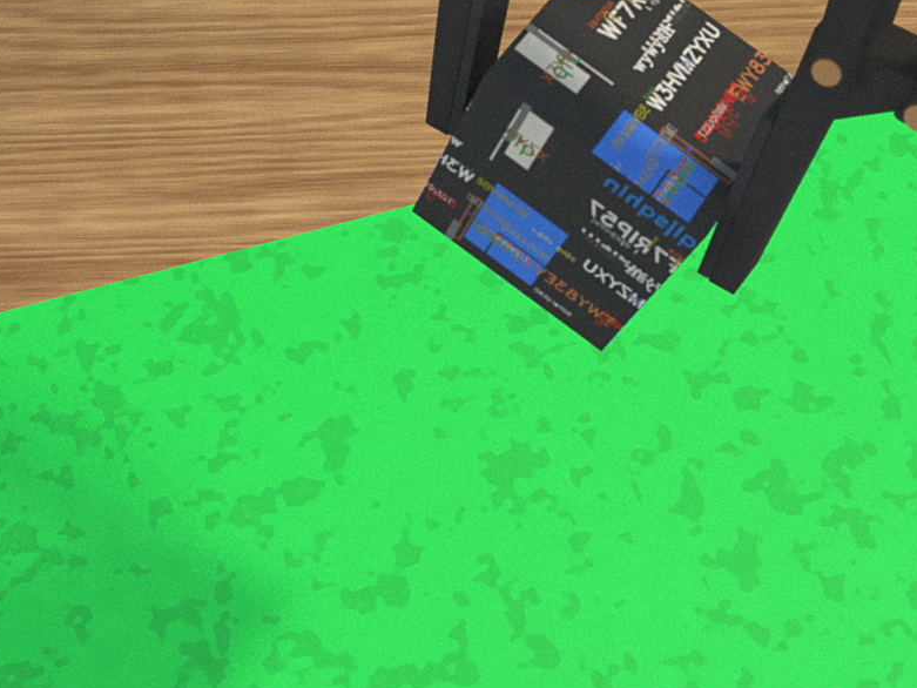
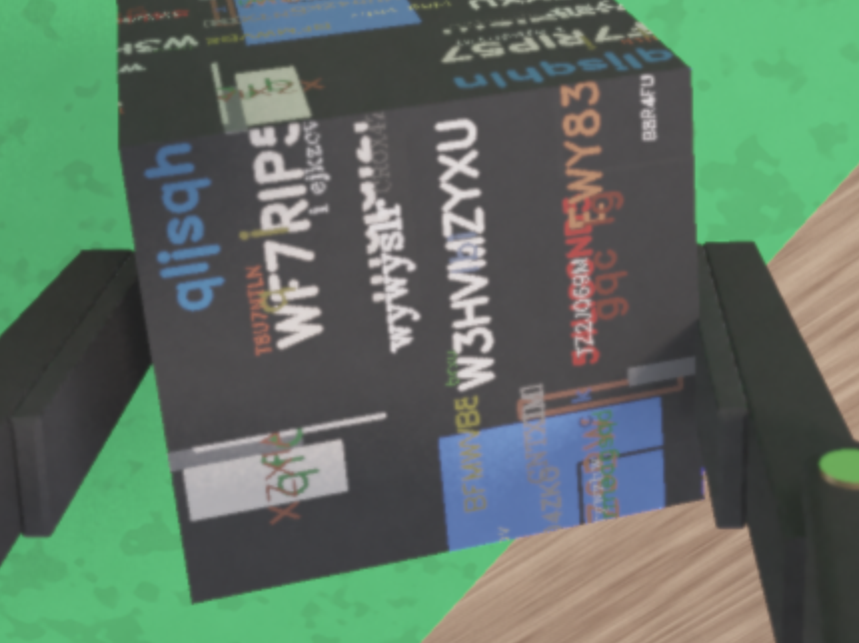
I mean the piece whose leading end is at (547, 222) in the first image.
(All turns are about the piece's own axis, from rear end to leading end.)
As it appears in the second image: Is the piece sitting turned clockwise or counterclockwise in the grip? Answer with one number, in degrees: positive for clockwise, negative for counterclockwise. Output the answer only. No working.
-14

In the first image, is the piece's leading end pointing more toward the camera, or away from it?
toward

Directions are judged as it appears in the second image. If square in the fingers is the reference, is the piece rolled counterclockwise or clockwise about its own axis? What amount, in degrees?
counterclockwise, 14°

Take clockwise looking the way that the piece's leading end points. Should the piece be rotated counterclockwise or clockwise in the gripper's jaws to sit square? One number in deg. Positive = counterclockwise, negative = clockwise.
-14

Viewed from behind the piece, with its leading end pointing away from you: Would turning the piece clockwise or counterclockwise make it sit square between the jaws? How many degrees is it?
clockwise, 14°
